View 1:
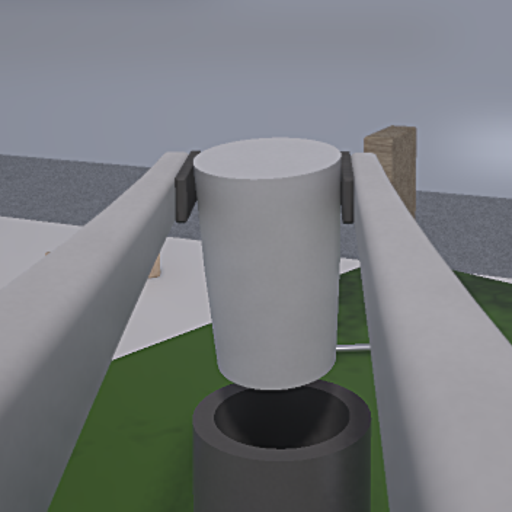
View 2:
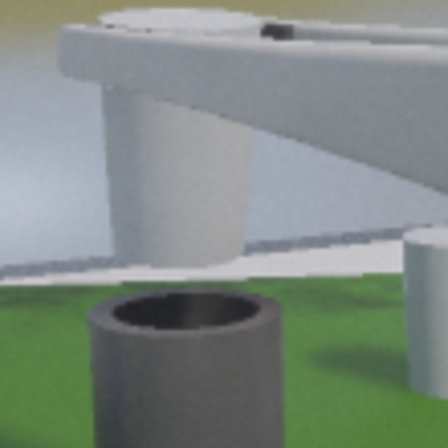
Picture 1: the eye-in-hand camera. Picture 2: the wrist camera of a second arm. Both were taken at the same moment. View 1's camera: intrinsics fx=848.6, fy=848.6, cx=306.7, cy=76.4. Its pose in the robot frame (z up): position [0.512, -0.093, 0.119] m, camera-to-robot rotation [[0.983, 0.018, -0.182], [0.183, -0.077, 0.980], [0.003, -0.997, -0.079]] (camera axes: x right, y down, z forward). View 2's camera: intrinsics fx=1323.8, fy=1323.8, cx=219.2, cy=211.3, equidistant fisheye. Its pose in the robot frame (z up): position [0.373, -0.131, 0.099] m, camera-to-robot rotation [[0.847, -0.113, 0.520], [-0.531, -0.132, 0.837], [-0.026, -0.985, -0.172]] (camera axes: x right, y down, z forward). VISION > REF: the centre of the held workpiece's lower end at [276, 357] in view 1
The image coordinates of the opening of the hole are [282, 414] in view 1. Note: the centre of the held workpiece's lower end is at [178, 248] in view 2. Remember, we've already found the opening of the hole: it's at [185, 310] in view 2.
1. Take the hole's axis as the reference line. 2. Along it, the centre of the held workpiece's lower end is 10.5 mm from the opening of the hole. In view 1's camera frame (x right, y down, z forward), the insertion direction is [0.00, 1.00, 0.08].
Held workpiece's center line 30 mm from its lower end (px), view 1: [269, 200]
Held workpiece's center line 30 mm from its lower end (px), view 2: [180, 68]
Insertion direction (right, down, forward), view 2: [0.03, 0.98, 0.17]
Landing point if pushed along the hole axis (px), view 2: [180, 311]
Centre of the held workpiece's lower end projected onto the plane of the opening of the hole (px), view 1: [276, 413]
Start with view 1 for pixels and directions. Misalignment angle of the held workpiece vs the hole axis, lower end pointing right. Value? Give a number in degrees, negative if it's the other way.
+2.6
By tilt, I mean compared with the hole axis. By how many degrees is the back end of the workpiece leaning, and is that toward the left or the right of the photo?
2.6°, toward the left.
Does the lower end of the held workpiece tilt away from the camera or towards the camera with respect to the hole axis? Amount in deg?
Away, 6.1°
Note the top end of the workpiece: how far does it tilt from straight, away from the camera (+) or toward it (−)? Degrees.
-6.1°
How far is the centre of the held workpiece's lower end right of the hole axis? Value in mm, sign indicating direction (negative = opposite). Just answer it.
-1
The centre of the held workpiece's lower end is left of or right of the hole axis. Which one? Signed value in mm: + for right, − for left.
-1
